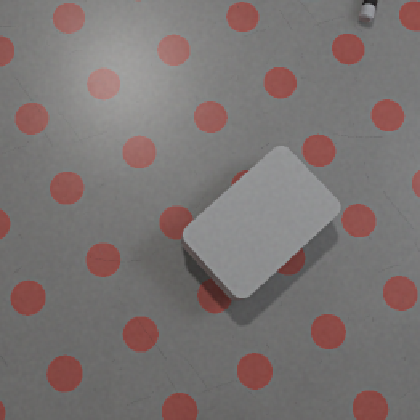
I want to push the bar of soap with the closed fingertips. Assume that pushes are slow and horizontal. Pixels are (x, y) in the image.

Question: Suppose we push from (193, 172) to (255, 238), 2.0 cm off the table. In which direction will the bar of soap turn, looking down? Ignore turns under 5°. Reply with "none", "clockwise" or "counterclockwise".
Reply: counterclockwise
